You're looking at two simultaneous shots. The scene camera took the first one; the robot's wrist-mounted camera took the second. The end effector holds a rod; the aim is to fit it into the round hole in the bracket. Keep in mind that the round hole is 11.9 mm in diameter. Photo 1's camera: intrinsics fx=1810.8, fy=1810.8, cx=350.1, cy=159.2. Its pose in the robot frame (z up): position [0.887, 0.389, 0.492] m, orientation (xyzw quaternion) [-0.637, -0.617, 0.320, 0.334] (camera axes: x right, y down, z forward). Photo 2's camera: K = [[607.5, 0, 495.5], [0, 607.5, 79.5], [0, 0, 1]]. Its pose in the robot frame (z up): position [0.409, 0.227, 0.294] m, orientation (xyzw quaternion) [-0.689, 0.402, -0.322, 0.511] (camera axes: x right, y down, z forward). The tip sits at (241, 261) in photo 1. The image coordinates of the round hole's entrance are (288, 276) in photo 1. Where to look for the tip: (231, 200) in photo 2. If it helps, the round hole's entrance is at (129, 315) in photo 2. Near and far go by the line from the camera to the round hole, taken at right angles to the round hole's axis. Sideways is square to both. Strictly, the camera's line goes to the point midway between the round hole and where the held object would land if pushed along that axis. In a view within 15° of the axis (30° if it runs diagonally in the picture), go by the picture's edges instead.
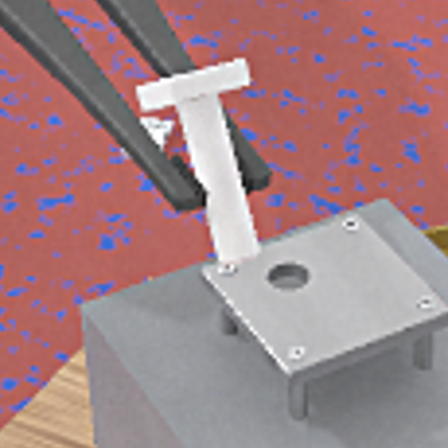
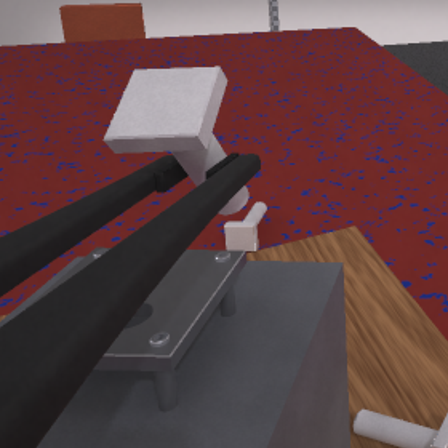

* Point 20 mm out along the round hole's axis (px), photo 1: (287, 218)
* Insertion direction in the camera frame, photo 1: [0.00, 0.82, 0.57]
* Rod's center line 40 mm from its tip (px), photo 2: (179, 124)
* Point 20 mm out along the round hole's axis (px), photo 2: (120, 253)
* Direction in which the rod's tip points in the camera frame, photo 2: [0.00, 0.64, 0.77]
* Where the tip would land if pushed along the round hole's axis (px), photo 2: (239, 279)
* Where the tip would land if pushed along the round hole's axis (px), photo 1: (244, 343)
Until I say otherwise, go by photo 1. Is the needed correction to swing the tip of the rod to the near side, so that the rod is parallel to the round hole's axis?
No
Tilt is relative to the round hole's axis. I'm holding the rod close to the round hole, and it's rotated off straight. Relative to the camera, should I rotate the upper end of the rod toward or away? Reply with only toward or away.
toward
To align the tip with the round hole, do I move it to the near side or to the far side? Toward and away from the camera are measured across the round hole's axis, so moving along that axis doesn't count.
Far side
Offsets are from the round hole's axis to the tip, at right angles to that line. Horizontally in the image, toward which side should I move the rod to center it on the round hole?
The right.
